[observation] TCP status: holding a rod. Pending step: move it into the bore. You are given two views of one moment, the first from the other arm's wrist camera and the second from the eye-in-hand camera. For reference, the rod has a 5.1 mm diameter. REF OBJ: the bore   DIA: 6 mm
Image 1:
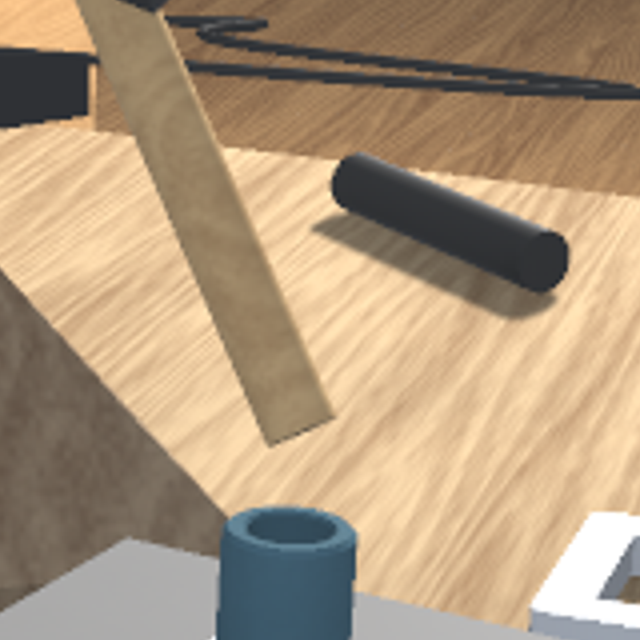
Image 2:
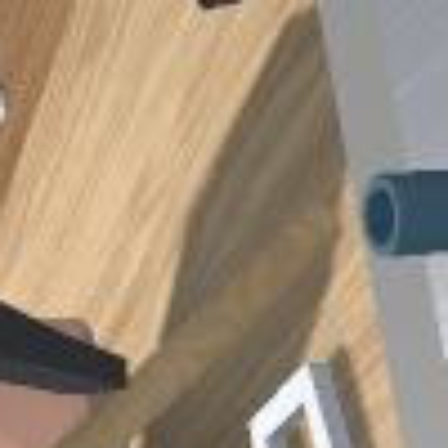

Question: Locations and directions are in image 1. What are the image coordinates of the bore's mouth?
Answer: (290, 527)
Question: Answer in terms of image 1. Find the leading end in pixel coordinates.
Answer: (302, 431)
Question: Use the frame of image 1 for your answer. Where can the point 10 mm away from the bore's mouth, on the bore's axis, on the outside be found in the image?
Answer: (298, 385)
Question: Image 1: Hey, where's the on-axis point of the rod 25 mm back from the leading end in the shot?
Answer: (155, 91)
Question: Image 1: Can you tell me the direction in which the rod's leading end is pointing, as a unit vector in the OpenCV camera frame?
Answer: [0.40, 0.91, -0.08]
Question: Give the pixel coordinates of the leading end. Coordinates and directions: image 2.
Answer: (326, 221)
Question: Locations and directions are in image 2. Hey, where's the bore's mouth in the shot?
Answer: (379, 215)
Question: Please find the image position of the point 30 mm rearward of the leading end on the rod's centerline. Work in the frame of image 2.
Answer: (141, 398)
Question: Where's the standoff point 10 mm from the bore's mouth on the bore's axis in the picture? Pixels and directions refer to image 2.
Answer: (302, 220)
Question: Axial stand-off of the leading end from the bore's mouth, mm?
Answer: 6.5 mm
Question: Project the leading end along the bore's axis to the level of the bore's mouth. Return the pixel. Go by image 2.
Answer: (376, 218)
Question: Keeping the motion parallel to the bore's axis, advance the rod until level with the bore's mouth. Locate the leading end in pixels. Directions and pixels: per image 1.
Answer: (296, 523)
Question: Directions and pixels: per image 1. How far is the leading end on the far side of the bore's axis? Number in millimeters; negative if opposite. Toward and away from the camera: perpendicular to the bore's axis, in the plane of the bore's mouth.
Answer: 0.7
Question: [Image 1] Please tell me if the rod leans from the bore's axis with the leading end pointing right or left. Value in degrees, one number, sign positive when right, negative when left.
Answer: 26.9
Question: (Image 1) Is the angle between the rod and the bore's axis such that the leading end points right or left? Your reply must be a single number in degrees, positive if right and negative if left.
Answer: 26.9
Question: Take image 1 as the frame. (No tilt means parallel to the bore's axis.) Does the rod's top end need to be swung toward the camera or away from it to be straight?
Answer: The top end needs to be swung toward the camera.
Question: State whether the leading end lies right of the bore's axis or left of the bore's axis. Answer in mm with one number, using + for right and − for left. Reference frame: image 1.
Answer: 0.4
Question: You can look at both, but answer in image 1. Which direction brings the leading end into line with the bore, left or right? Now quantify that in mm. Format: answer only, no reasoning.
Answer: Left, 0.4 mm
